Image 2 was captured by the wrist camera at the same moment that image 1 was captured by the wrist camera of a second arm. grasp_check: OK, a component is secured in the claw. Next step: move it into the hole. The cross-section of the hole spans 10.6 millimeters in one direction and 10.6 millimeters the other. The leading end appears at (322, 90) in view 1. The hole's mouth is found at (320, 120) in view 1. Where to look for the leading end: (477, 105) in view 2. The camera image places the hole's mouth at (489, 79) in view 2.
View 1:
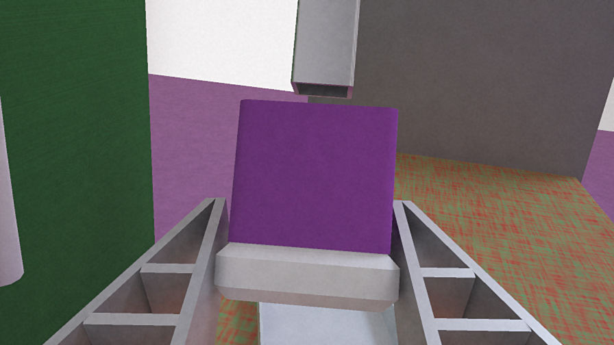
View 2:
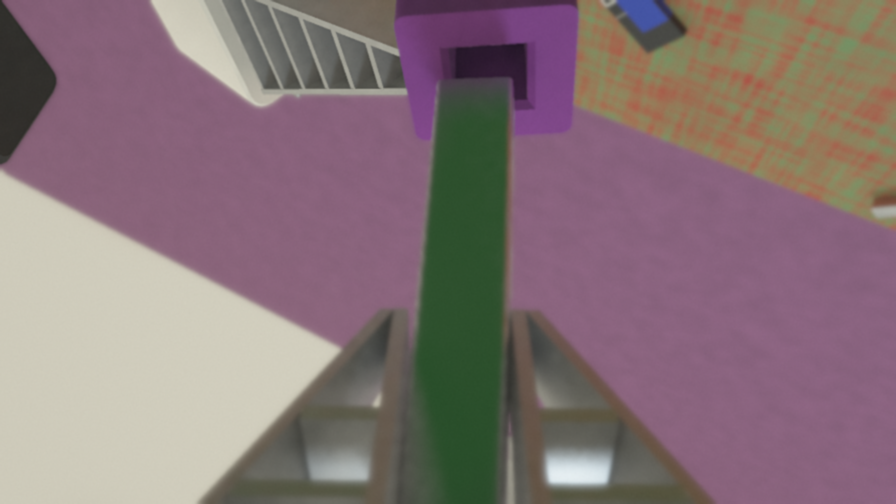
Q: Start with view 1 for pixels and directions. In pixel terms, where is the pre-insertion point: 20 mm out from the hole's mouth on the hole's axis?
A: (329, 7)
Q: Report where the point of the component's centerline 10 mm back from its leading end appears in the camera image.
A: (327, 32)
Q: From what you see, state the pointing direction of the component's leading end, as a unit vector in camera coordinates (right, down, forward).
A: [-0.09, 0.99, -0.05]
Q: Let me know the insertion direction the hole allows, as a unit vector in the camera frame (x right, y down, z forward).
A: [-0.07, 0.99, -0.10]
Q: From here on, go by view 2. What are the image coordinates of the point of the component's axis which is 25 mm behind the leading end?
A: (468, 262)
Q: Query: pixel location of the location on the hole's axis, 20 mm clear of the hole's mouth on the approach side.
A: (492, 194)
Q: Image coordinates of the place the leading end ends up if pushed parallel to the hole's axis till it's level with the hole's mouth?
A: (476, 80)
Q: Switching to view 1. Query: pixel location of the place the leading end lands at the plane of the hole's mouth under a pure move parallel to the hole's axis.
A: (320, 118)
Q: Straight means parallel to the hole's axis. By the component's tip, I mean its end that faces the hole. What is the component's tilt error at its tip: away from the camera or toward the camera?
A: The tip is off by 3° away from the camera.
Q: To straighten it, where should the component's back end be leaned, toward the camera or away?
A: It should be leaned away from the camera.
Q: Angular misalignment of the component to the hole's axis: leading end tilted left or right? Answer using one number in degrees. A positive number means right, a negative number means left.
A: -1
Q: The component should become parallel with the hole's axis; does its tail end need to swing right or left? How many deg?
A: left, 1°
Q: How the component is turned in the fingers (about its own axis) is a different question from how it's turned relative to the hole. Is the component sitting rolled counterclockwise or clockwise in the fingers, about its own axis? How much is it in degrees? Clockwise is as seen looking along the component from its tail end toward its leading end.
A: counterclockwise, 6°
